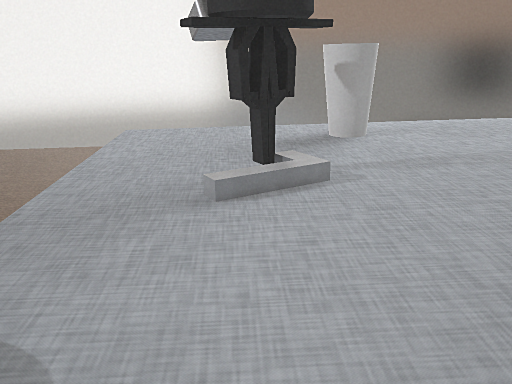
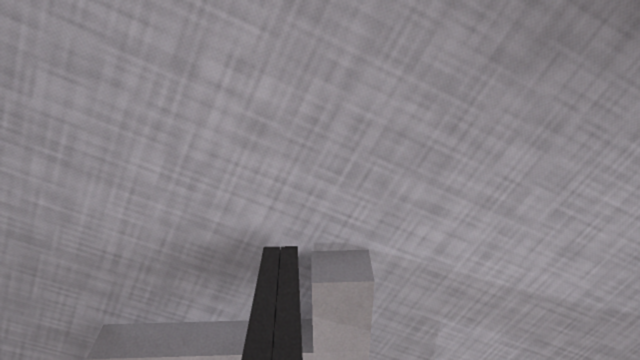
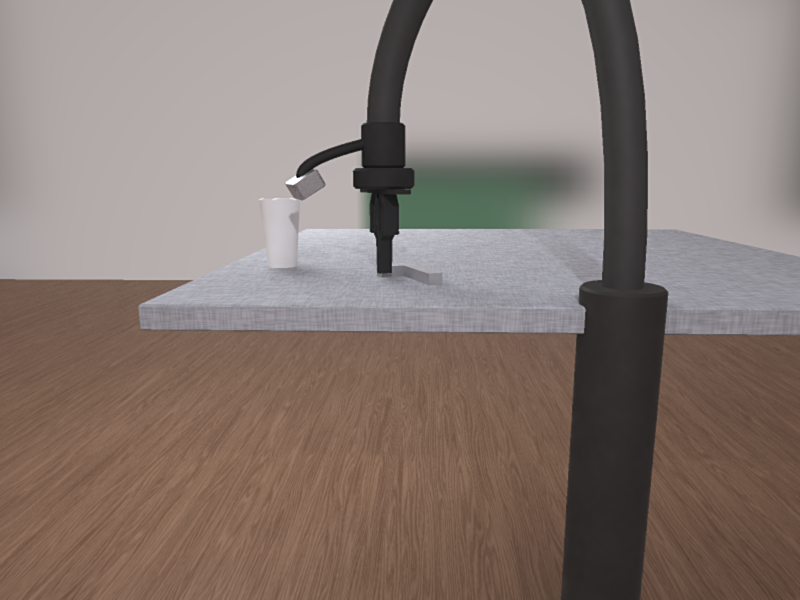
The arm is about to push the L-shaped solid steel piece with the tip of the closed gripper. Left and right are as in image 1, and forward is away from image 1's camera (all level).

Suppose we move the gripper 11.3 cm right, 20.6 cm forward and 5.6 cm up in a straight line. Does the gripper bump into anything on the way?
Yes.
